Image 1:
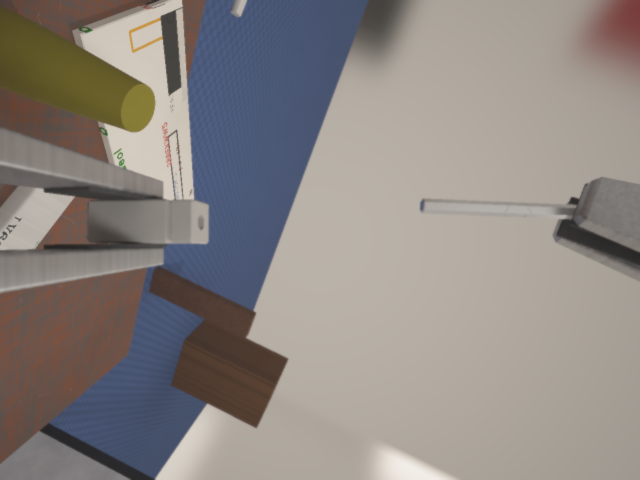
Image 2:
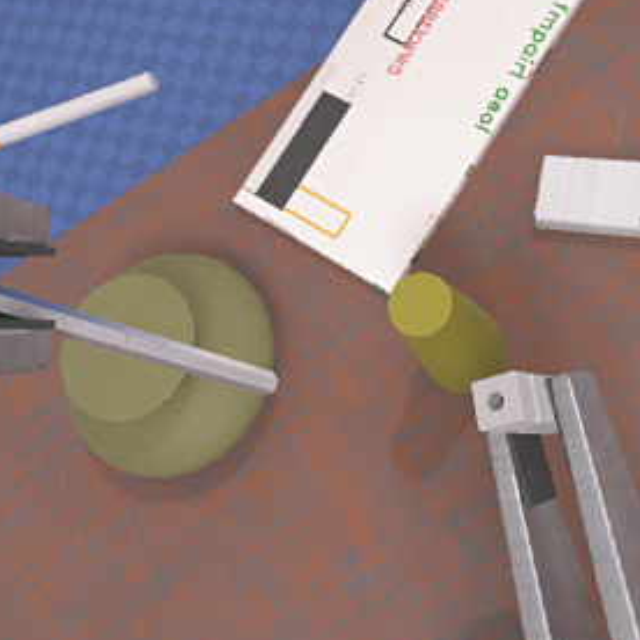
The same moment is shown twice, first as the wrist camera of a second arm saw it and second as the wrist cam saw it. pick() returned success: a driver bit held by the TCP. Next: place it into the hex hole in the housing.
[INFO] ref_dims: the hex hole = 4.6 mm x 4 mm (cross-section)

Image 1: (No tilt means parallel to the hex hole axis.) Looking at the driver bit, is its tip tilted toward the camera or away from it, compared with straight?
toward
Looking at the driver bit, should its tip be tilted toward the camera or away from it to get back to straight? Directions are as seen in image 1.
away
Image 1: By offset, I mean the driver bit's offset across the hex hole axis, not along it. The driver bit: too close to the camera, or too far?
Too far
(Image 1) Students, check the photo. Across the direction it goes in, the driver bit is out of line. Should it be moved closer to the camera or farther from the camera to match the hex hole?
Closer
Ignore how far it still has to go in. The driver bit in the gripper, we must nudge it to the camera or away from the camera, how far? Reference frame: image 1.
To the camera, 1 mm.
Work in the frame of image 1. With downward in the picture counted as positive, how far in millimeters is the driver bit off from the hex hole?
-4 mm
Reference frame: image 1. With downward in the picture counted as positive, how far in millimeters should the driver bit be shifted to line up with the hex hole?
+4 mm
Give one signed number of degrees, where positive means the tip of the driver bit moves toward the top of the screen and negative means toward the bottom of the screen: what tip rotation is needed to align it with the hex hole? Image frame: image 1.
-2
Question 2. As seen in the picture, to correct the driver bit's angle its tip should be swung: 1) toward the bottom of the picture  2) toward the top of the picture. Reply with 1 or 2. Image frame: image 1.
1
